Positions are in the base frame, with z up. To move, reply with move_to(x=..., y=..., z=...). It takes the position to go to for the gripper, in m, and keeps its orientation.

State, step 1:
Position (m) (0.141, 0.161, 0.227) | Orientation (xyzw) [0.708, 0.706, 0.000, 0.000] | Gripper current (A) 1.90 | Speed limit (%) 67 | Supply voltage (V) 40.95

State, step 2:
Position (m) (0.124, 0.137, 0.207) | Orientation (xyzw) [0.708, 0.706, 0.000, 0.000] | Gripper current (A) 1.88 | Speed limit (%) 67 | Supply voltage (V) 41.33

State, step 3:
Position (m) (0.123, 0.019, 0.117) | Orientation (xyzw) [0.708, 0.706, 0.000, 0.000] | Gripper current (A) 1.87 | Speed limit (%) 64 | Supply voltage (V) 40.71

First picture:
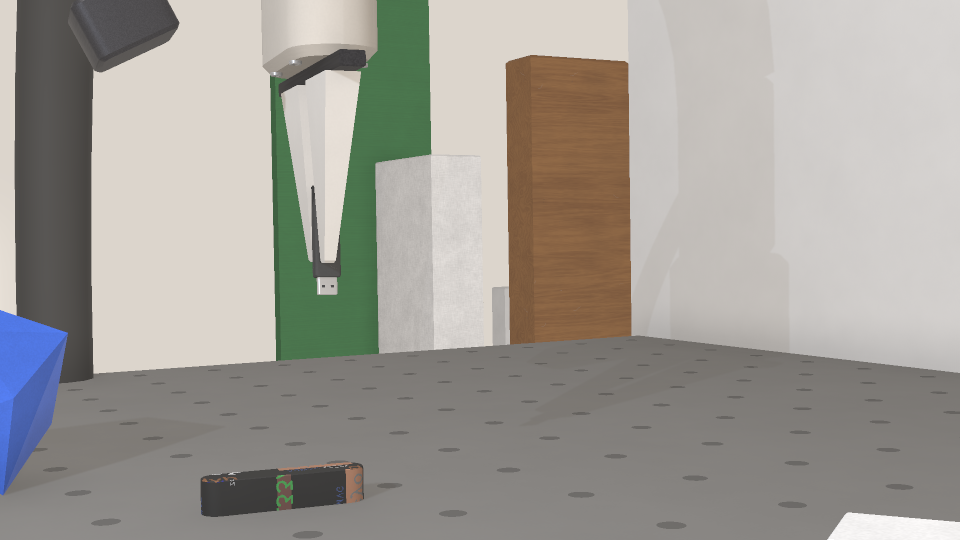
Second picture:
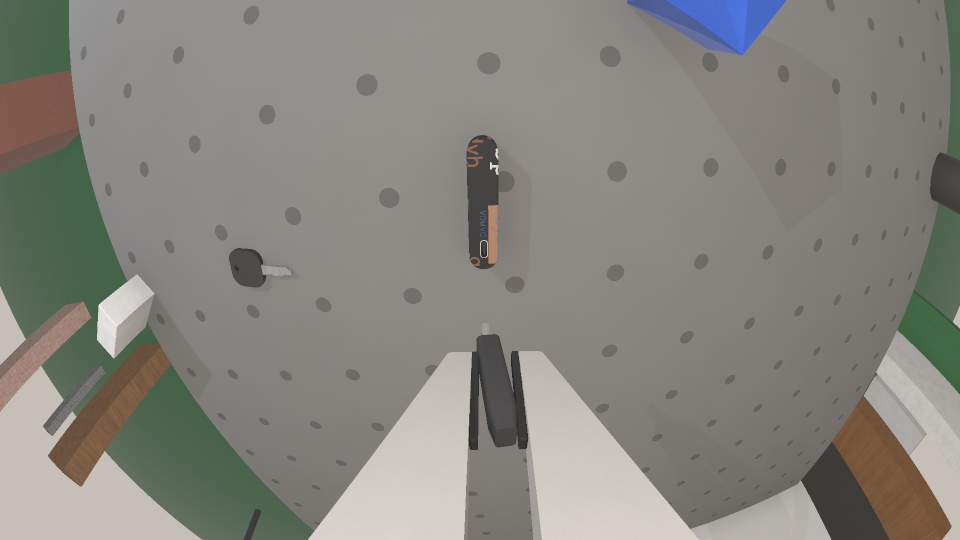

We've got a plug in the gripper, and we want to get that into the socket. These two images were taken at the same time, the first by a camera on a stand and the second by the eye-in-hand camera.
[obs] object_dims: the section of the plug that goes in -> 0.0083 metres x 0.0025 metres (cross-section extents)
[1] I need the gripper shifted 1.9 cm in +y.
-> move_to(x=0.123, y=0.038, z=0.117)
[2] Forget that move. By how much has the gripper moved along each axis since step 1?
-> (-0.018, -0.142, -0.110)
